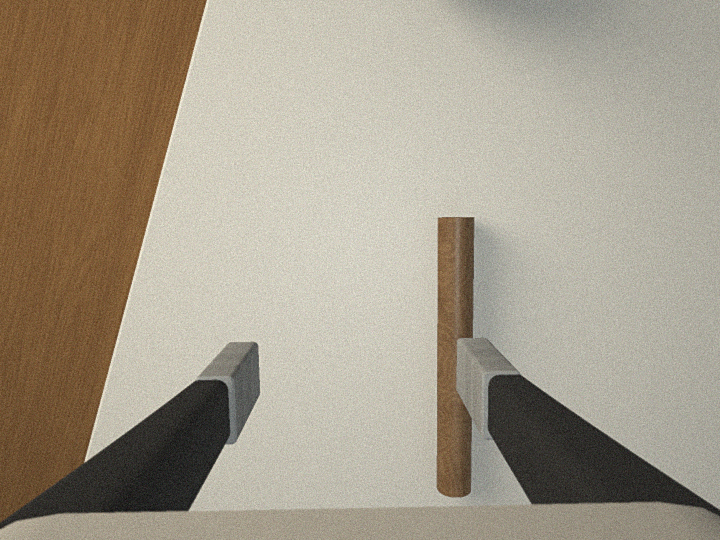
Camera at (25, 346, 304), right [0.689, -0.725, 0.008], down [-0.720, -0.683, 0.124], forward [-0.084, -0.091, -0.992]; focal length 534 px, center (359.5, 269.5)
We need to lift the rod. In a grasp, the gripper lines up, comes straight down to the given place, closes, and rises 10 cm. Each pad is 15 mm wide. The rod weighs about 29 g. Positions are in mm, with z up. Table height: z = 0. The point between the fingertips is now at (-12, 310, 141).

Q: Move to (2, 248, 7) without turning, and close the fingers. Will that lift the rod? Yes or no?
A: Yes

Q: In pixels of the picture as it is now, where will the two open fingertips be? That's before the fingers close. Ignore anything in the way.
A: (397, 353) and (506, 351)

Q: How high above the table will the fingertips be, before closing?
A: 7 mm

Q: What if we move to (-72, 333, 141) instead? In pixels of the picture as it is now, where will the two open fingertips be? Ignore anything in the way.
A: (81, 455) and (275, 452)

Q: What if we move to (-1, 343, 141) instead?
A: (203, 274) and (405, 271)
